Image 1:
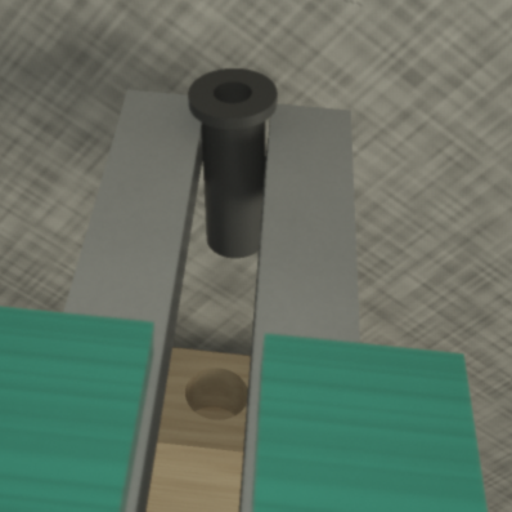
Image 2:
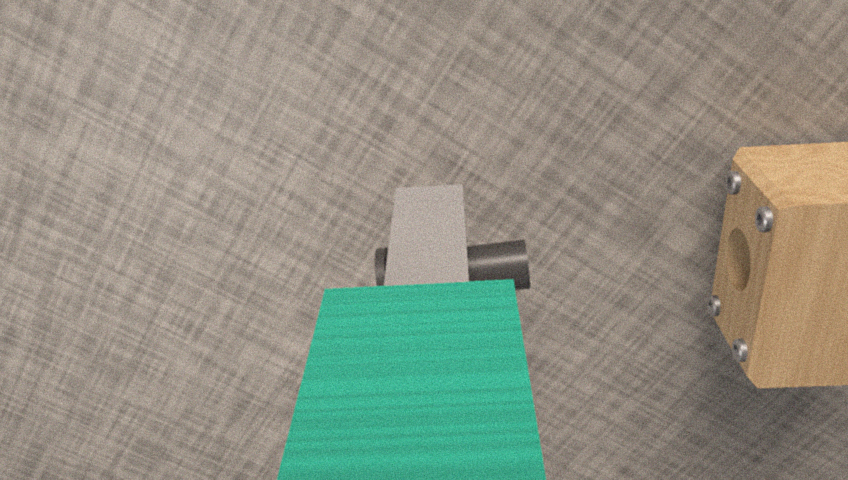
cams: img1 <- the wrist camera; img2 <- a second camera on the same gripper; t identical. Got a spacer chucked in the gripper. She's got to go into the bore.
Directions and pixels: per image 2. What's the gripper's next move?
Tilt the spacer's tail end 4 degrees up in the image and 3 degrees towards the camera, pivoting on its tip. Shift the spacer 0.9 mm down in the image. Then push it straight in.
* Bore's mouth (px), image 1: (216, 393)
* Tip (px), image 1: (235, 237)
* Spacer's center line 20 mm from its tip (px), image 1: (233, 148)
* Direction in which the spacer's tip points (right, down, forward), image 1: [0.03, 0.80, 0.60]
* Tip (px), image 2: (527, 264)
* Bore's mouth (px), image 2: (737, 259)
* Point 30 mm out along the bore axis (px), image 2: (592, 265)
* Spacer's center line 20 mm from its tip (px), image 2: (433, 275)
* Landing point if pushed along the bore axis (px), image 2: (737, 254)
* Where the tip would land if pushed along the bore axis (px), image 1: (220, 391)
